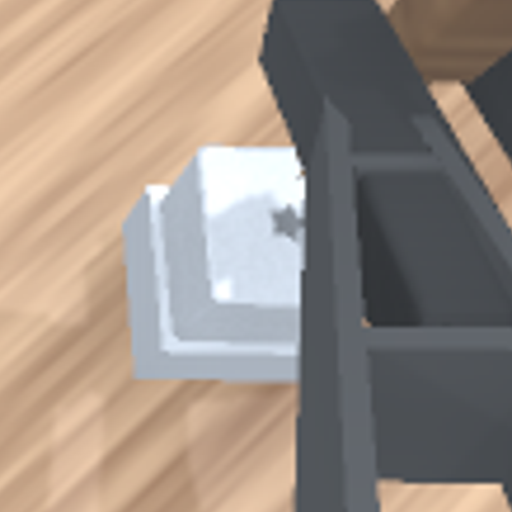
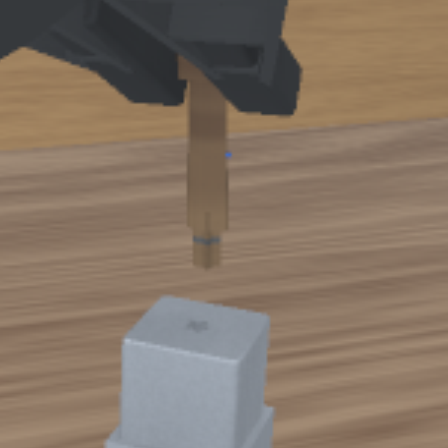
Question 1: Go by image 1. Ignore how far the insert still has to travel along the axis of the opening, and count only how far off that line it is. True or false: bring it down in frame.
True

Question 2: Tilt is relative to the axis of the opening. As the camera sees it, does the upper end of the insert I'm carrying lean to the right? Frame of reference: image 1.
No

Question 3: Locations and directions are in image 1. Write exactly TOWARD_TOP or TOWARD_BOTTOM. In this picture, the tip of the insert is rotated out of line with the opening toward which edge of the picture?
TOWARD_TOP

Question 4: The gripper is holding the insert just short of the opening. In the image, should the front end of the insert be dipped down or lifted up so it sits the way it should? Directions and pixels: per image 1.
down

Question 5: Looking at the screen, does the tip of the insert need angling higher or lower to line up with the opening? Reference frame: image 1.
Lower
